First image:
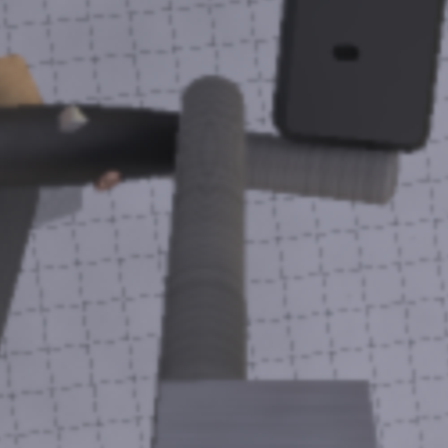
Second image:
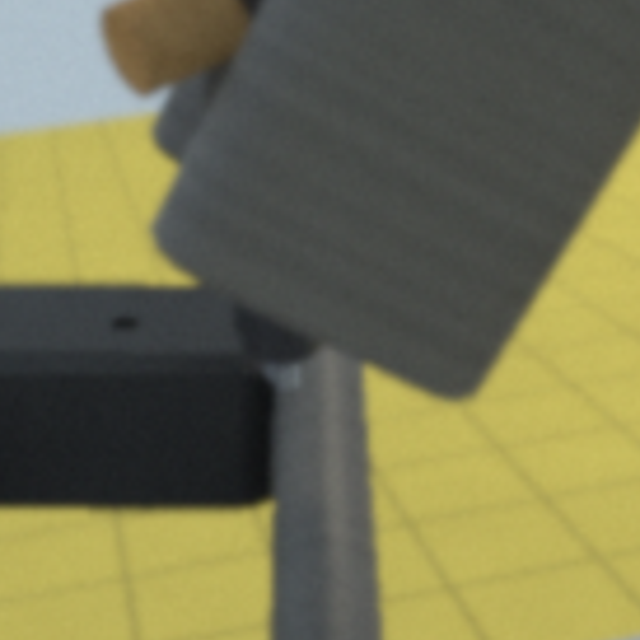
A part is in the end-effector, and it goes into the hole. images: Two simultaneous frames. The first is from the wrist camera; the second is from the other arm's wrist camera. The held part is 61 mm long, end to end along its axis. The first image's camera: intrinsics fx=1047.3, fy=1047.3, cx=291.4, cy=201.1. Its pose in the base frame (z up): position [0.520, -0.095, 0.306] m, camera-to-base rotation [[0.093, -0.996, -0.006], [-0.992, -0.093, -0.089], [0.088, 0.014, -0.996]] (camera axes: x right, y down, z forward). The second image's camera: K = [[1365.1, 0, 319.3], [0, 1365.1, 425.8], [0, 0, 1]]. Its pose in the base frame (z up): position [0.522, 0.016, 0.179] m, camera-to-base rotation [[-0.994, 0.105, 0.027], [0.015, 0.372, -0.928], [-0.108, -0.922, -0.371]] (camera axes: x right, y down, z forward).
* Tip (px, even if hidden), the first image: (225, 141)
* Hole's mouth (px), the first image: (346, 52)
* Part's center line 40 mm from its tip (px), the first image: (51, 146)
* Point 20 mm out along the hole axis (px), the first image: (362, 51)
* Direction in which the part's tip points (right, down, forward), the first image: [0.50, -0.06, 0.86]
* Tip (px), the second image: (280, 375)
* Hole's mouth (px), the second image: (124, 323)
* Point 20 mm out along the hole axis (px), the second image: (115, 123)
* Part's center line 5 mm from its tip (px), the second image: (280, 341)
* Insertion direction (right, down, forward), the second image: [-0.01, 0.92, 0.38]
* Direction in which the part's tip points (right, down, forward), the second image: [-0.03, 0.56, 0.83]
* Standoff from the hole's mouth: 1.1 mm
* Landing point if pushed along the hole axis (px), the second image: (280, 387)
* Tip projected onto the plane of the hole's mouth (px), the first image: (225, 140)

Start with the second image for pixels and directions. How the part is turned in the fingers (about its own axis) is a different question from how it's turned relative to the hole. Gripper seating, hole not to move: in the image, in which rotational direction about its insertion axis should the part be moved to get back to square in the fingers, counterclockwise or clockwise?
Clockwise

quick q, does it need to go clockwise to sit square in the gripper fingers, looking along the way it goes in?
yes

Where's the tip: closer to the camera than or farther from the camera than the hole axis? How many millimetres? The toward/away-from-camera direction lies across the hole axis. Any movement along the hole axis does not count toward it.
Closer, 19.0 mm

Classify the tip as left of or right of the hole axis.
Right

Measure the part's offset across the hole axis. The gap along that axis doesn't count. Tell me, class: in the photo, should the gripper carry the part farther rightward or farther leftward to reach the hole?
It should carry it farther leftward.

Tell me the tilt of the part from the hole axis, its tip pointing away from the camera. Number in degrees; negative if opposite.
34

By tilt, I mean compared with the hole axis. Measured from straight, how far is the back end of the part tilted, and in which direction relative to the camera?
34°, toward the camera

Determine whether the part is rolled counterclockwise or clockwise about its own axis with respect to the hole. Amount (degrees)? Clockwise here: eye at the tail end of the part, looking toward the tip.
Hard to tell from this view: probably between 17 degrees counterclockwise and 52 degrees counterclockwise. A closer look or another angle would help.

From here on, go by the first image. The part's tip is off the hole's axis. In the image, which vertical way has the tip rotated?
Down

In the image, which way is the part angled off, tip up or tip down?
Tip down
